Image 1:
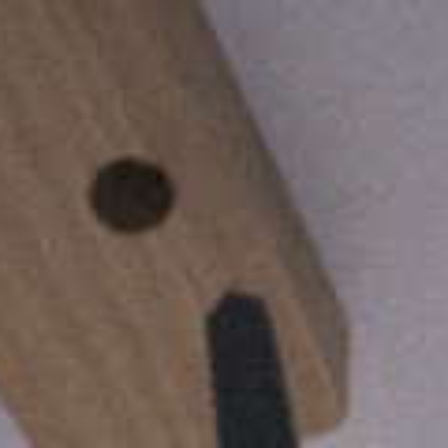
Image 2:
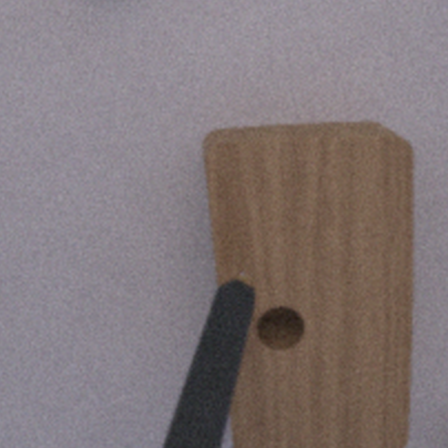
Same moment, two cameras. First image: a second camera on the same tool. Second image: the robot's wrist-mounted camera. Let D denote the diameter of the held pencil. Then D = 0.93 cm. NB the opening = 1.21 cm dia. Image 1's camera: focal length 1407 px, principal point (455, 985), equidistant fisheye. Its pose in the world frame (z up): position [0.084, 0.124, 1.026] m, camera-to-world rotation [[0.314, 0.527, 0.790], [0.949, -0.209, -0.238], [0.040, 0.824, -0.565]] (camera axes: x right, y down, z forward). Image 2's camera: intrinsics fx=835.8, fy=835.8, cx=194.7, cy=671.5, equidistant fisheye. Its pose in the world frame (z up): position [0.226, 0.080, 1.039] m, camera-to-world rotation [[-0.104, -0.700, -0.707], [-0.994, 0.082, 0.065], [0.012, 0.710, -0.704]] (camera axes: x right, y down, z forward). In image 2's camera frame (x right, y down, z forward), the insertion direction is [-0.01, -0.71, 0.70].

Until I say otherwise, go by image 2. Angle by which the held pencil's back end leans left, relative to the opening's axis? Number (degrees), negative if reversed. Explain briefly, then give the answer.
Leading end at (242, 274)
50 mm back along its center line: (215, 368)
If it were straight, that would be at (259, 357)
The difference has a component of 45.7 px left
At about 5.42 px/mm, that's 45.7 / 5.42 = 8.4 mm
Its back end leans asin(8.4 / 50) = 10° that way, so its leading end points right
Answer: 10
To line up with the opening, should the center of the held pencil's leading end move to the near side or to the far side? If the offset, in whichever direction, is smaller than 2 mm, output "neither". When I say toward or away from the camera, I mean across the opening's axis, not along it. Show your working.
Image 2: leading end at (242, 274), opening at (280, 328)
Image 1: leading end at (233, 283), opening at (131, 196)
Let g be the gap along the axis, d the offset away from image 2's camera, and s the offset to the right in image 2
s ≈ -5.8 mm
In image 2 it looks -14.8 mm out along the axis: 0.38 g + 0.92 d + 0.03 s = -14.8
In image 1 it looks 7.4 mm out along the axis: 0.42 g - 0.55 d + 0.72 s = 7.4
Solving: g = 4.4 mm, d = -17.7 mm
Answer: Far side
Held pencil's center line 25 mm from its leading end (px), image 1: (244, 355)
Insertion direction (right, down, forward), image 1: [-0.04, -0.82, 0.57]
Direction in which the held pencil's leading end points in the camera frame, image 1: [-0.19, -0.76, 0.62]
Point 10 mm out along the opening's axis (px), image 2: (285, 343)
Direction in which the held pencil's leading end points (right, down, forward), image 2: [0.15, -0.74, 0.66]
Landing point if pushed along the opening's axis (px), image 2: (241, 269)
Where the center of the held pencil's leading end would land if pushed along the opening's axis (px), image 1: (235, 270)
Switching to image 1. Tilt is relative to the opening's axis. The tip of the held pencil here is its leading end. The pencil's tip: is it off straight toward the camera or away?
Away, by 7°.
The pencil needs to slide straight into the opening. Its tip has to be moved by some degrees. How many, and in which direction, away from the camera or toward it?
7 degrees, toward the camera.
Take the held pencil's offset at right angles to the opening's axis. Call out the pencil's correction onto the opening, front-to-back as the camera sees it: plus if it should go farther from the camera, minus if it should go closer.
-7.9 mm
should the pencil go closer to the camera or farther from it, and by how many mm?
closer to the camera, 7.9 mm
